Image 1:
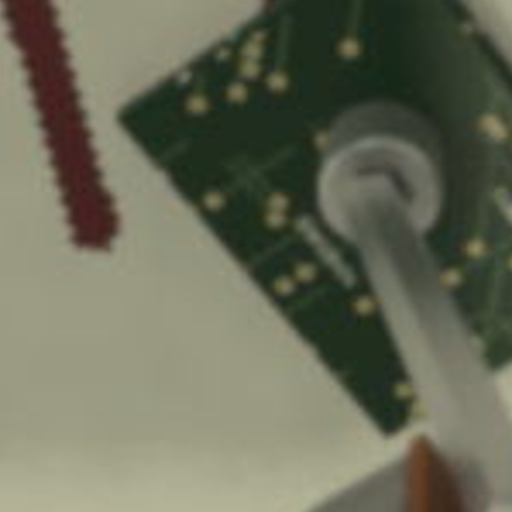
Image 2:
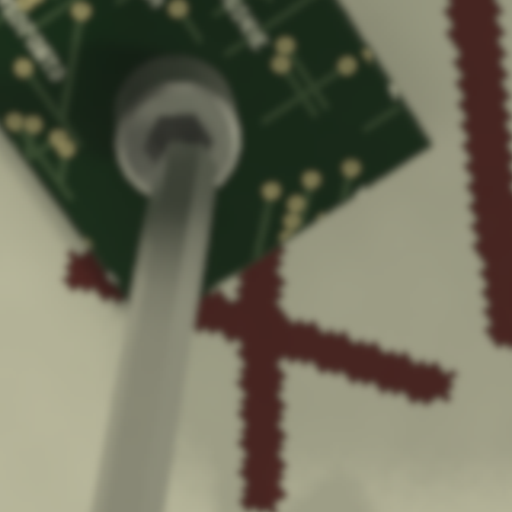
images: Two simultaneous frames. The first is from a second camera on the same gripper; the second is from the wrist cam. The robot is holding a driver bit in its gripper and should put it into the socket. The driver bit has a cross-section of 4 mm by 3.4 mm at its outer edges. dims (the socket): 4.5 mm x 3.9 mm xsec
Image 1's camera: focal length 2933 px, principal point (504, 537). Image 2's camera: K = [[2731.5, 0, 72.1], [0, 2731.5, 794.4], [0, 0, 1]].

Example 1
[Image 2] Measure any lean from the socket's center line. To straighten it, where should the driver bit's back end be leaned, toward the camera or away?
It should be leaned toward the camera.

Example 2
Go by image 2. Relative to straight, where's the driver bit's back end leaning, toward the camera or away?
It's leaning away from the camera.

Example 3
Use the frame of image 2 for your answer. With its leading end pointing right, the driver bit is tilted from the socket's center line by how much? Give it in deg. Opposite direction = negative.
10

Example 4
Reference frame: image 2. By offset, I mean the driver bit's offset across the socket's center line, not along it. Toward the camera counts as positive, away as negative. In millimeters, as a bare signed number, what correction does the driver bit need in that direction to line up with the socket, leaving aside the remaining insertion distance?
0.7
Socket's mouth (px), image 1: (380, 196)
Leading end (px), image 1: (371, 201)
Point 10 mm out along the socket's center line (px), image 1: (376, 270)
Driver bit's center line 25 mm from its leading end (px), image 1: (422, 313)
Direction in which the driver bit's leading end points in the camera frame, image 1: [-0.15, -0.35, 0.92]
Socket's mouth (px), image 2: (178, 144)
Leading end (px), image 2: (187, 165)
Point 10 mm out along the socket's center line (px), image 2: (186, 202)
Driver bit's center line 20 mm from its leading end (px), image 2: (154, 354)
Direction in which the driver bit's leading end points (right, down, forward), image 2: [0.12, -0.70, 0.70]
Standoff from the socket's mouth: 2.0 mm
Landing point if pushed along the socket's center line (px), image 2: (185, 154)
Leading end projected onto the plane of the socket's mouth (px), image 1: (372, 187)
